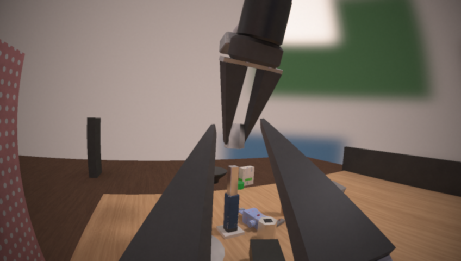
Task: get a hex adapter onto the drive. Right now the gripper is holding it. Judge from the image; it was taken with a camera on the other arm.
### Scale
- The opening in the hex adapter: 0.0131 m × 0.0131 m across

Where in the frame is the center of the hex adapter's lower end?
(234, 147)
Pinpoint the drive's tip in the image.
(233, 166)
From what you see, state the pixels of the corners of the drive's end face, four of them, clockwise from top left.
(227, 165), (235, 165), (239, 167), (231, 167)
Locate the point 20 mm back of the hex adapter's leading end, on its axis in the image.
(234, 134)
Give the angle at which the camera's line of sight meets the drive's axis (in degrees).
77°
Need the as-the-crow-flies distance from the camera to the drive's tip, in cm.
29.3 cm
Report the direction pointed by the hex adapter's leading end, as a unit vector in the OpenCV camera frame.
[-0.04, 1.00, 0.04]
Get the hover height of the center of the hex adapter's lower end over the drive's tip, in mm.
28.6 mm
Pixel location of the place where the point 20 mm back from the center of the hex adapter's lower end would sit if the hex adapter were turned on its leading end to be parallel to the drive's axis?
(234, 134)
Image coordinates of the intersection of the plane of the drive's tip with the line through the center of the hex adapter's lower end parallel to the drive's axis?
(233, 166)
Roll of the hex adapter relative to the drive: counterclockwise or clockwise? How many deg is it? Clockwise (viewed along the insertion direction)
0°
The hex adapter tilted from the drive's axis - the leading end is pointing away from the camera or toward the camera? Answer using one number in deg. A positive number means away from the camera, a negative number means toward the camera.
0
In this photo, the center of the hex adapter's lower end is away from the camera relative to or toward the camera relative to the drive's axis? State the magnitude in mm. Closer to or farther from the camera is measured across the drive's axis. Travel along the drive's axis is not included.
Can't tell exactly from this view: probably between 20.0 mm toward and 8.0 mm away. A closer look or another angle would help.
